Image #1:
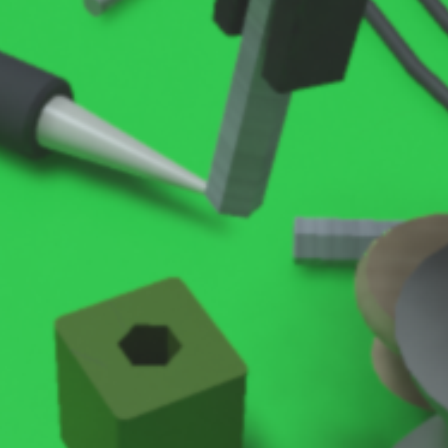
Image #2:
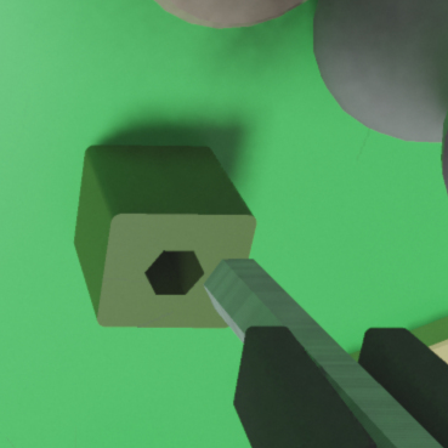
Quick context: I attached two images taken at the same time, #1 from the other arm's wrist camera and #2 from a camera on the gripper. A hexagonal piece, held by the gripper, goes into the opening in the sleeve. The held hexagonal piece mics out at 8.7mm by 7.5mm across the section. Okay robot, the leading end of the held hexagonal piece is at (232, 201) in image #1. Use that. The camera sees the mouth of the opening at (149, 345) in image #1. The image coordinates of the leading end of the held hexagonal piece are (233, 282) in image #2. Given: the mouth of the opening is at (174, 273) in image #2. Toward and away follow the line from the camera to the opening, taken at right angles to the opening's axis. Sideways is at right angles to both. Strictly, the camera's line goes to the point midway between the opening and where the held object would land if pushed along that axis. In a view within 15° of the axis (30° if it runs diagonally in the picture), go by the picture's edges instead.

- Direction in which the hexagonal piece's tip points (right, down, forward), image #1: [-0.22, 0.68, 0.70]
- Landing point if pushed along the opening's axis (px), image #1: (227, 318)
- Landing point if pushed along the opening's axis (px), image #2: (189, 202)
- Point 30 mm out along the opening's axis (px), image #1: (150, 194)

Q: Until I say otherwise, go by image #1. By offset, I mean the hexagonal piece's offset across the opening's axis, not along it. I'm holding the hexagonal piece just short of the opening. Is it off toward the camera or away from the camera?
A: It's off away from the camera.
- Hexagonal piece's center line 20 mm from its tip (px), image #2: (291, 348)
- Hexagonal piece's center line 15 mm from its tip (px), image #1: (254, 117)

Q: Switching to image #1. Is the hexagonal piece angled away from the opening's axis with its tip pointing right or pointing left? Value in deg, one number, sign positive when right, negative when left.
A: -9

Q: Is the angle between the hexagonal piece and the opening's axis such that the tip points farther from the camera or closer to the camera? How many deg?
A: 3° closer

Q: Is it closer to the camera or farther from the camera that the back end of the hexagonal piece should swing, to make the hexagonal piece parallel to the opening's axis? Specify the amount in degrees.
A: 3° closer
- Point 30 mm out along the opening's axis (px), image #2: (225, 386)
